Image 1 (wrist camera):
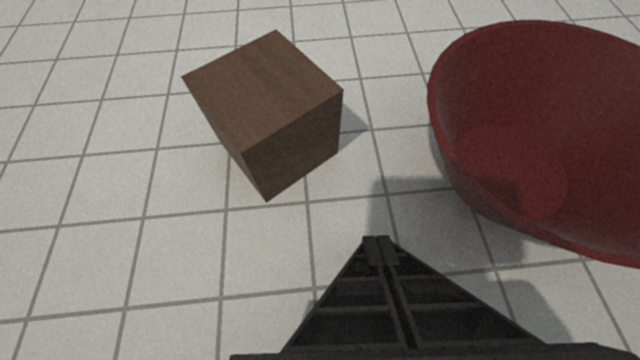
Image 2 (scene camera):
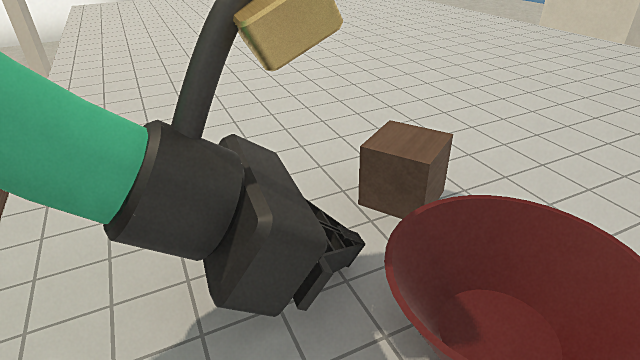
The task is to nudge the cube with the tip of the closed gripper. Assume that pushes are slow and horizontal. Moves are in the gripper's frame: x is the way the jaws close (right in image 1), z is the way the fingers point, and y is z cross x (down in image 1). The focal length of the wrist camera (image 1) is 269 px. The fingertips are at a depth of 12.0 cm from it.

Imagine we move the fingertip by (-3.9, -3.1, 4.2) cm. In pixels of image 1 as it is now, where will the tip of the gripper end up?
(289, 154)

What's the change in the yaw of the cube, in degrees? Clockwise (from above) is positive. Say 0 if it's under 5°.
0
